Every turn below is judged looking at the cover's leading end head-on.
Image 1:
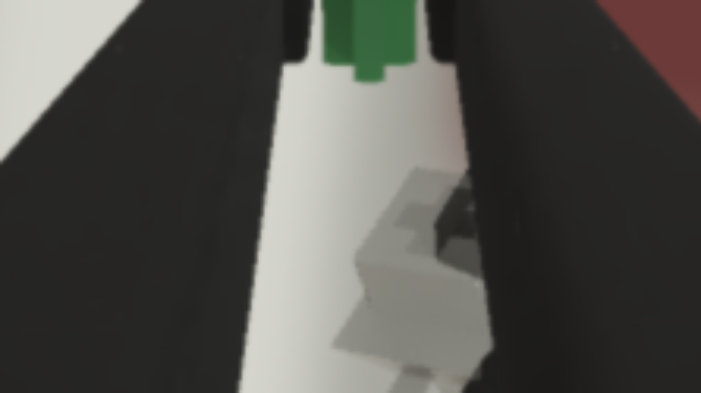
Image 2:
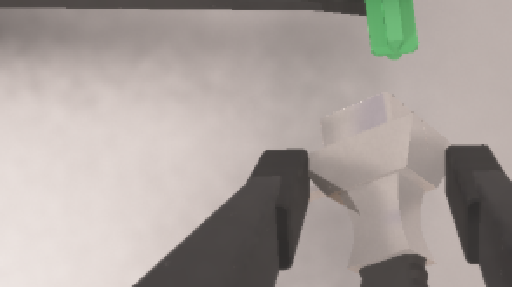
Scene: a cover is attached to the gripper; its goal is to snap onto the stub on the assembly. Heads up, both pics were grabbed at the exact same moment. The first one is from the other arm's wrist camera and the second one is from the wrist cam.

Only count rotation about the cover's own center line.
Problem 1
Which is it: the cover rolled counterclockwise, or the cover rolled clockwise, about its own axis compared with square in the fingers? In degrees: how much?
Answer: Clockwise, 30°
